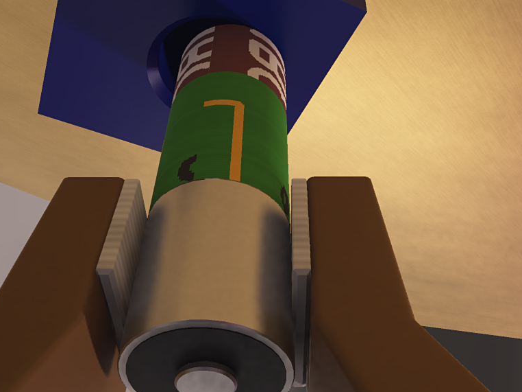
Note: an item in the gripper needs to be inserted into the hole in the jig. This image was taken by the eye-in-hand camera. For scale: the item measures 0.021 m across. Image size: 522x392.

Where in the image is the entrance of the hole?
[213, 74]

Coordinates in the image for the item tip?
[232, 74]

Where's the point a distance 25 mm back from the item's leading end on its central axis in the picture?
[226, 148]

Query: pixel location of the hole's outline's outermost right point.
[269, 81]

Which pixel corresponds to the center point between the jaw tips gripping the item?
[221, 239]

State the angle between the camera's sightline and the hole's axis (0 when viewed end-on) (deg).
38

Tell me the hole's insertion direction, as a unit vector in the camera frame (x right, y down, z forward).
[0.02, -0.81, 0.59]

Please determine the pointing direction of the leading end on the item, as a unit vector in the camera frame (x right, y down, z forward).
[0.01, -0.71, 0.70]

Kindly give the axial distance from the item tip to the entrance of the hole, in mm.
2

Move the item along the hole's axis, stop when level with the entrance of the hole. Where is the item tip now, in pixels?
[233, 69]

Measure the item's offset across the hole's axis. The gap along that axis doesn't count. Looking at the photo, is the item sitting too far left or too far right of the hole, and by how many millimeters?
Too far right, 4 mm

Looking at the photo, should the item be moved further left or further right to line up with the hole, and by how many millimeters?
Further left, 4 mm

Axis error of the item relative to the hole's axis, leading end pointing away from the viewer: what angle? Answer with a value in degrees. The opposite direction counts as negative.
8

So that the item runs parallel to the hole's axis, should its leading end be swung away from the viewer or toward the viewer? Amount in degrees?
8 degrees toward

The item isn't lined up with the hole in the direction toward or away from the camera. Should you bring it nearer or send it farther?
Farther

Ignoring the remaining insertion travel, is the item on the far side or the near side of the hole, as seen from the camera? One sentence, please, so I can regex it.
It is on the near side.
